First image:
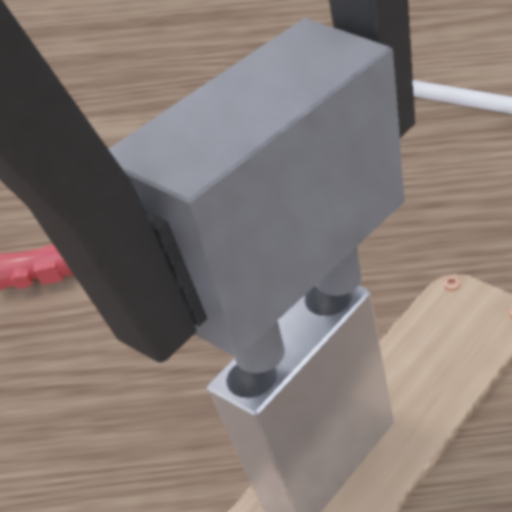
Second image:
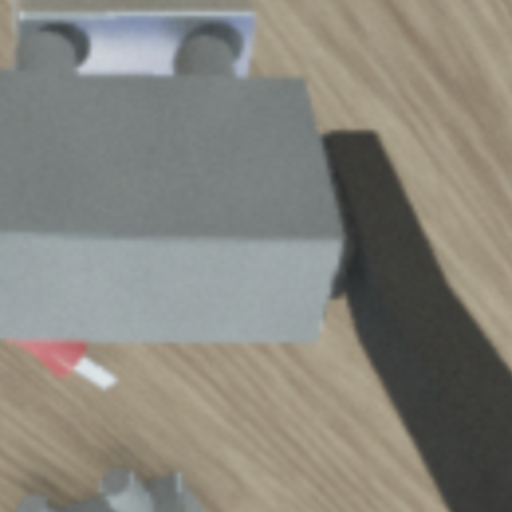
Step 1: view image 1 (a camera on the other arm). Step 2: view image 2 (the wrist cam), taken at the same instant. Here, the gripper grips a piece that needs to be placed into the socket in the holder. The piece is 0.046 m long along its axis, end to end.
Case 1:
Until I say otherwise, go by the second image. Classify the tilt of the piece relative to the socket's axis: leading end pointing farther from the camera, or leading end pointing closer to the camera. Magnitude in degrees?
Farther, 1 degree
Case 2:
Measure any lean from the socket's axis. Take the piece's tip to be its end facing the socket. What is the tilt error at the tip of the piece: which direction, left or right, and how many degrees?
Right, 3°
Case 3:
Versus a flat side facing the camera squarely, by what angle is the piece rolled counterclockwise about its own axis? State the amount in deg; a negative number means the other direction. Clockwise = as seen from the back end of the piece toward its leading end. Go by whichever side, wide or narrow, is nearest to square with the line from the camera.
-9
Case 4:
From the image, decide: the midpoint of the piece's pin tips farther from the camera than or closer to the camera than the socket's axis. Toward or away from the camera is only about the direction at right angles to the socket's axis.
Closer
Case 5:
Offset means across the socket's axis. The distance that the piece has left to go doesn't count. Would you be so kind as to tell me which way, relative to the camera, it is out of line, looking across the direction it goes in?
Toward the camera
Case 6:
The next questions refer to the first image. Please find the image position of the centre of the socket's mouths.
[291, 336]
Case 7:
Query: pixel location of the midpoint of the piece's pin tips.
[301, 317]
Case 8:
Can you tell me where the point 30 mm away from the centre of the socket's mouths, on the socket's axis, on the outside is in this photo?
[254, 215]
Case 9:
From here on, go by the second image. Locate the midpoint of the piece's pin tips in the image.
[123, 56]
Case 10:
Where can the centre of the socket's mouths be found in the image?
[136, 48]
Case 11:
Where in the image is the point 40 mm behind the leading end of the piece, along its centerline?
[140, 257]
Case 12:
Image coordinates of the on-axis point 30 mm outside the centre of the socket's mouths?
[163, 188]
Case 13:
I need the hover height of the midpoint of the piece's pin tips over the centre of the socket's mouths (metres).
0.0037 m
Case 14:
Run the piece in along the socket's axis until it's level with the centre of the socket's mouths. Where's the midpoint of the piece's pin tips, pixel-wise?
[120, 41]
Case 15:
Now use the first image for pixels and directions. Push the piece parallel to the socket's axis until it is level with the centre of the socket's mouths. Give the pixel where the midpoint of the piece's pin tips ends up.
[304, 330]
